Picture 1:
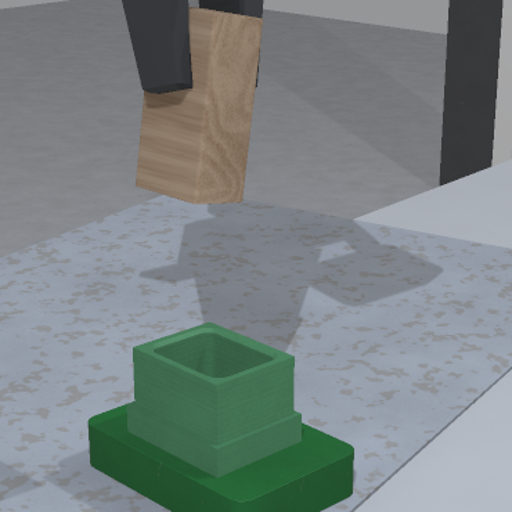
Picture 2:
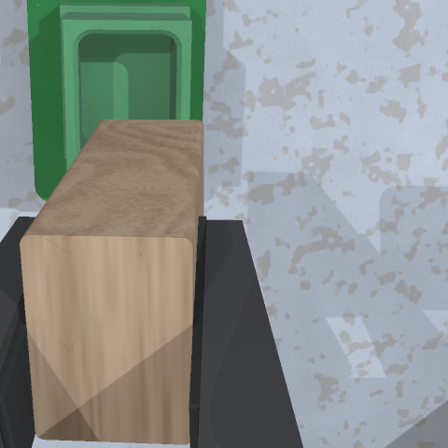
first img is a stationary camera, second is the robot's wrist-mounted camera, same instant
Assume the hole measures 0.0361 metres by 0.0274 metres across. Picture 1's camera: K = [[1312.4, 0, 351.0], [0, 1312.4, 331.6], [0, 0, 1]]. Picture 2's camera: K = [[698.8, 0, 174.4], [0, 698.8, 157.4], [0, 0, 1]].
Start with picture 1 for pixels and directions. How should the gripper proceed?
Tilt the held part's back end 6.8° left and 6.3° towards the camera, pivoting on its tip. Move the held part 7.3 mm right and 3.5 mm towards the camera. Then push it straight in.
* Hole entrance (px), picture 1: [213, 351]
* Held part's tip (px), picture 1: [188, 193]
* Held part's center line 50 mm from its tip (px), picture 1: [204, 39]
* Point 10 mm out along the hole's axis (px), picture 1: [212, 324]
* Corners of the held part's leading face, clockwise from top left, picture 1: [133, 185], [182, 184], [243, 202], [195, 204]
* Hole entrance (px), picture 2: [128, 99]
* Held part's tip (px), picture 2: [152, 189]
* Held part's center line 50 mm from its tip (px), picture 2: [119, 309]
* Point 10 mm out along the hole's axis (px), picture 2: [129, 107]
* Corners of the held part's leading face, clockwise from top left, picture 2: [98, 119], [204, 120], [203, 256], [104, 254]
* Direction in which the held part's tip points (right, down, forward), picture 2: [0.06, -0.30, 0.95]
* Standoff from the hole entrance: 55.0 mm
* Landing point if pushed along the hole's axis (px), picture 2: [139, 124]
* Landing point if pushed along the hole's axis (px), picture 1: [191, 348]
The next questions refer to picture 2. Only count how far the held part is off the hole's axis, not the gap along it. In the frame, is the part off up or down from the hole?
down
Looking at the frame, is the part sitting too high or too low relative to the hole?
Too low
